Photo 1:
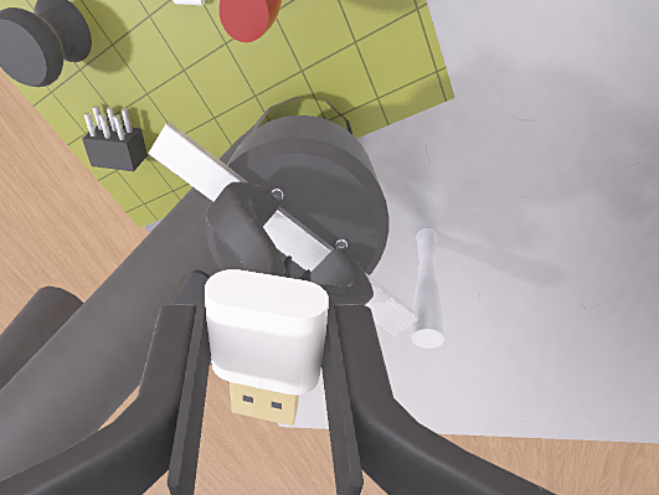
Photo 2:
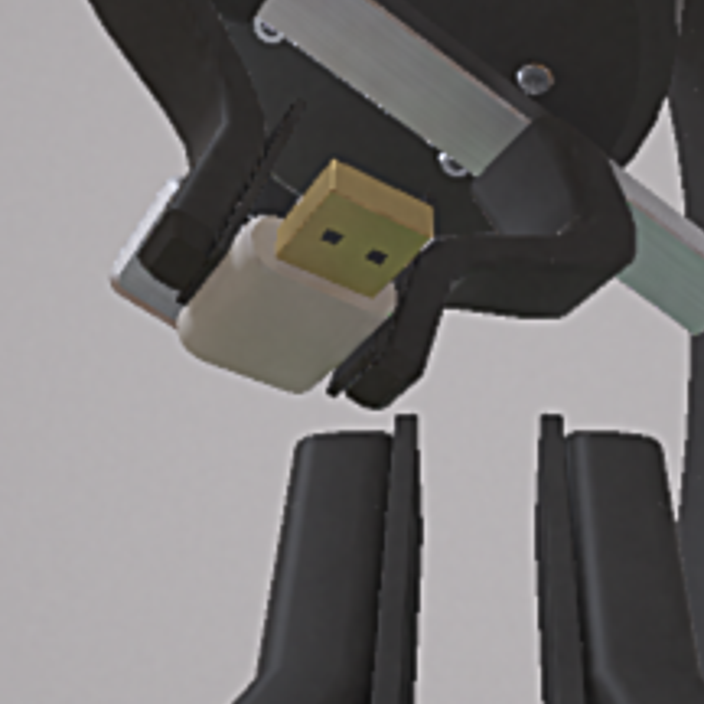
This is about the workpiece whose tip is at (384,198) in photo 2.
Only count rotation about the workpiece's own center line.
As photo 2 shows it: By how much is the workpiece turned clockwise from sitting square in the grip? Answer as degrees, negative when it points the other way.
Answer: -14
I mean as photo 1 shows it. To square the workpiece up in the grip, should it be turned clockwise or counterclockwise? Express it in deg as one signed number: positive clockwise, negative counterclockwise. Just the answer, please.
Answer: -14
